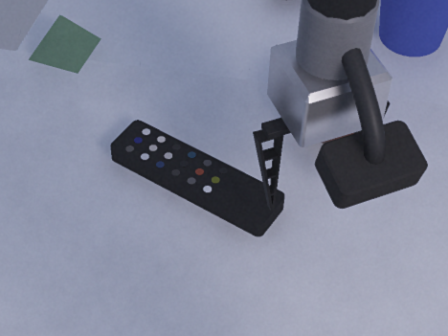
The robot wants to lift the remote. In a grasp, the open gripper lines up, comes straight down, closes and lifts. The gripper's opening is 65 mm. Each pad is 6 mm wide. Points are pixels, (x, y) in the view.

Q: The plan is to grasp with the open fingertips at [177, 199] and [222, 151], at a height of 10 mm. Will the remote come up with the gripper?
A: Yes.
